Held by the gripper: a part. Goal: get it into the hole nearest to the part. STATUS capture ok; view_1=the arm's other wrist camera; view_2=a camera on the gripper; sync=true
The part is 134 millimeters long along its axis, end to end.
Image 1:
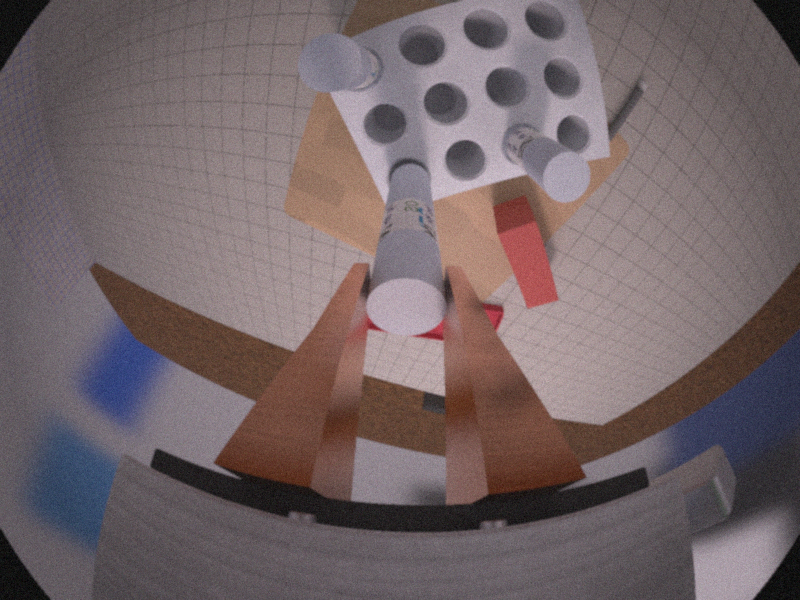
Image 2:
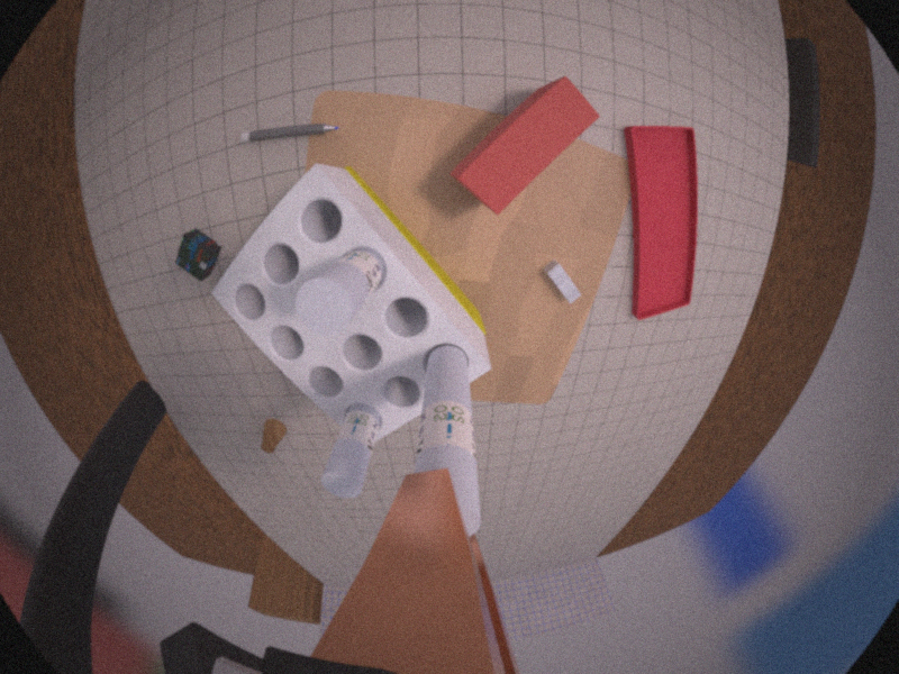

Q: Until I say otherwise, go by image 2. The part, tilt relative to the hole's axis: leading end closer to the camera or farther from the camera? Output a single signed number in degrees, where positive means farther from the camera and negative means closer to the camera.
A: 0.0
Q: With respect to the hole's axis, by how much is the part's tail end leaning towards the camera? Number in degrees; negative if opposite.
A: 0.0
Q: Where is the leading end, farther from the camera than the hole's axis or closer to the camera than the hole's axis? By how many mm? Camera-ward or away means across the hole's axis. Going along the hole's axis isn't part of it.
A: 2.0 mm closer
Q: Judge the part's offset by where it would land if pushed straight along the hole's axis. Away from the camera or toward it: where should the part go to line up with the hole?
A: Away from it
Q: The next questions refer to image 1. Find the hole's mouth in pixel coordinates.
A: [408, 178]
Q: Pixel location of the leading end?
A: [410, 181]
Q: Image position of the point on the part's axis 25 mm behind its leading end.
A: [410, 193]
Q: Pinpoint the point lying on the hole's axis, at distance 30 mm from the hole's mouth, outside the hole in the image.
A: [407, 192]
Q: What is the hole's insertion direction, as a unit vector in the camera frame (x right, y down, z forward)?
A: [0.04, -0.68, 0.73]
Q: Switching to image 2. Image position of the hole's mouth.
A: [445, 363]
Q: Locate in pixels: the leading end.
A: [447, 362]
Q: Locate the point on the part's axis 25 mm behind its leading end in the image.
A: [447, 381]
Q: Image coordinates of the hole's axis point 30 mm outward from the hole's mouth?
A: [445, 385]
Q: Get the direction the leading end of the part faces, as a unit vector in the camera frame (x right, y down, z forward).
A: [0.00, -0.42, 0.91]
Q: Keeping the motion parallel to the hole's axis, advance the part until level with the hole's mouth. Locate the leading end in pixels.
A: [447, 361]
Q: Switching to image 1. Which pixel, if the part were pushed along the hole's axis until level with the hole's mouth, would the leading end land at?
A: [410, 180]
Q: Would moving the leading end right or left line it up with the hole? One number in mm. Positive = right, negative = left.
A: -1.6
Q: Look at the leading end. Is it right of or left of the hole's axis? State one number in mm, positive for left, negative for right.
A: -1.6
